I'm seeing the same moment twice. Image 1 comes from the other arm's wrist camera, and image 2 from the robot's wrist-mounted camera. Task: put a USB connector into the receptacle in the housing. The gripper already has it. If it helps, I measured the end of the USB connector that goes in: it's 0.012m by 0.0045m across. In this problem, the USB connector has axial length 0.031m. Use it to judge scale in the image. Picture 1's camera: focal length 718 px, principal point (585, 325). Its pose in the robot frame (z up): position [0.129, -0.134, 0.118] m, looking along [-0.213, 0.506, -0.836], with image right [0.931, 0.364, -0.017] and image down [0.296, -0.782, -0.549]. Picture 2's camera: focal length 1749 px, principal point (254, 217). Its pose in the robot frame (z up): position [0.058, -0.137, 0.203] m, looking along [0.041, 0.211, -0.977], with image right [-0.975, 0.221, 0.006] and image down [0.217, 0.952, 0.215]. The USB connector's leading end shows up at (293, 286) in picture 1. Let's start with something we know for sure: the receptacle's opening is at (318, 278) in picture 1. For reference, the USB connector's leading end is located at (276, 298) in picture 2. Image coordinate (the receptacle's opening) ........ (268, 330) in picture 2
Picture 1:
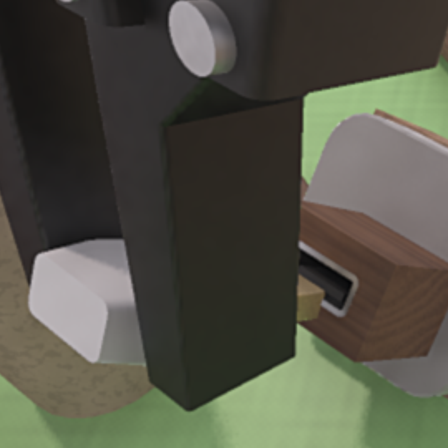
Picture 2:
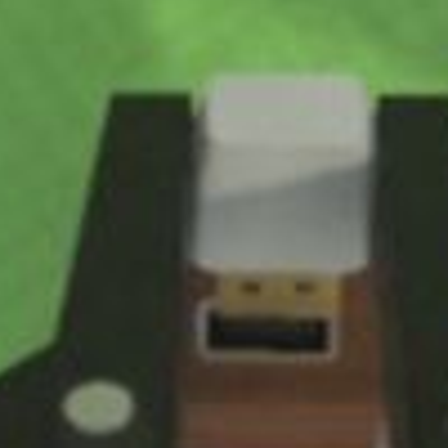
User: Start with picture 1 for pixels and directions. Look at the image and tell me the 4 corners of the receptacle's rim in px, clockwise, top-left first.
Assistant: (295, 244), (354, 281), (341, 312), (284, 274)

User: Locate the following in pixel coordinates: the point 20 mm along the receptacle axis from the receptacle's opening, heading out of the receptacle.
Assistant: (203, 269)

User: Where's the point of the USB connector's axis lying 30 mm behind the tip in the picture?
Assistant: (76, 306)

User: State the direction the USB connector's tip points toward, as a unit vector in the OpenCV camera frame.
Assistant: [0.43, -0.12, 0.90]

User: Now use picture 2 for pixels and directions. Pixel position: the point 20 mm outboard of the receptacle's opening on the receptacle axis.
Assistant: (272, 243)

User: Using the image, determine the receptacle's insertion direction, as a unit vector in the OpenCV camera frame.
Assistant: [-0.01, 0.45, 0.89]

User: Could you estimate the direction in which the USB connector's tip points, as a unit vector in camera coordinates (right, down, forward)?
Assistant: [-0.02, 0.56, 0.83]

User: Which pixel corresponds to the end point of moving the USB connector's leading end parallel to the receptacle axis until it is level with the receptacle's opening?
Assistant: (275, 312)

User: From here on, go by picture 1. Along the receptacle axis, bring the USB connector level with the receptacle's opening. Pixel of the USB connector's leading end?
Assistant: (310, 287)

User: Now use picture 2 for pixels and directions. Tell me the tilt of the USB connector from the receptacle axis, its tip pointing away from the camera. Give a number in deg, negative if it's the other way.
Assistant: -7.3

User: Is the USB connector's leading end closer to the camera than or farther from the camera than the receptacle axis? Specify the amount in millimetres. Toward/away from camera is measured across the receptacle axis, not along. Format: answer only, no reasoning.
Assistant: farther, 2 mm

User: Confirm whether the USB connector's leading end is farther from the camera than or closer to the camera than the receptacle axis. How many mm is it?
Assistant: farther, 2 mm

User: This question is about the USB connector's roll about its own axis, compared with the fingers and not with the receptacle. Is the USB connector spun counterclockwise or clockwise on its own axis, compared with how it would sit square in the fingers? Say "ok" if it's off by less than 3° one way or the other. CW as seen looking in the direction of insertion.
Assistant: ok

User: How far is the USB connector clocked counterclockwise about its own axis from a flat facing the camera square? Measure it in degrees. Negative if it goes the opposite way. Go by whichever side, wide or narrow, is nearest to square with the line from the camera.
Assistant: 2.7

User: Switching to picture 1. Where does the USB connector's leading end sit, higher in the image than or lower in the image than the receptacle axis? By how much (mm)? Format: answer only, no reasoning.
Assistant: lower, 1 mm

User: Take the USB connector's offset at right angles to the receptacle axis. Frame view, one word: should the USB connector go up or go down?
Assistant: up

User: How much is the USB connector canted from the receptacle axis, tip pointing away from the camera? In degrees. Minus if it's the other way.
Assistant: -3.1

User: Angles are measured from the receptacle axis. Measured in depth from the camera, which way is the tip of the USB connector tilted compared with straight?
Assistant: Toward the camera
